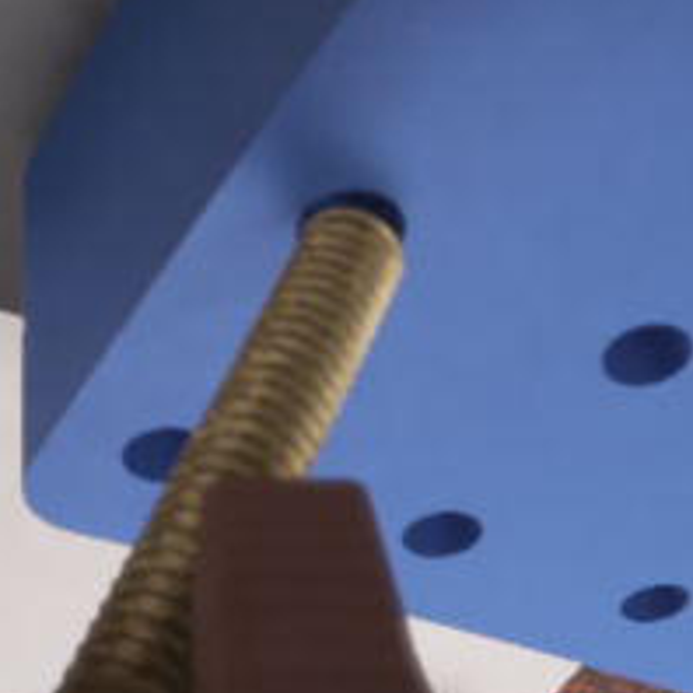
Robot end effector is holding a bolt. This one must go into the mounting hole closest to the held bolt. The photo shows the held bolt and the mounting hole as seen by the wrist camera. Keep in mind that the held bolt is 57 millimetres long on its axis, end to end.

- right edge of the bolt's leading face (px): (403, 251)
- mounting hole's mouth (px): (351, 230)
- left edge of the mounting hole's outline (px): (297, 240)
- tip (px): (354, 247)
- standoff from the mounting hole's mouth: 2.6 mm
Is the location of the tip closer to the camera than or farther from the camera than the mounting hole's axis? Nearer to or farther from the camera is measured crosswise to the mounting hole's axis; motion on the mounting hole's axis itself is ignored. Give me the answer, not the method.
closer
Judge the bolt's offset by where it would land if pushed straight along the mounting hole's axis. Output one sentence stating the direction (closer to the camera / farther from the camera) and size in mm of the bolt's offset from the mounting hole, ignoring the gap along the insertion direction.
The bolt is 0.7 mm closer to the camera.
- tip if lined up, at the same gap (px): (356, 254)
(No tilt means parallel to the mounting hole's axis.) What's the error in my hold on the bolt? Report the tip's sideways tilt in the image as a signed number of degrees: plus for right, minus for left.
24°
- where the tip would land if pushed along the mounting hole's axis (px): (349, 223)
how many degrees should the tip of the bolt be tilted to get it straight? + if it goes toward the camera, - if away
+10°
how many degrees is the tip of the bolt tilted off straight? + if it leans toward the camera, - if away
-10°
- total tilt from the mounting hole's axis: 26°
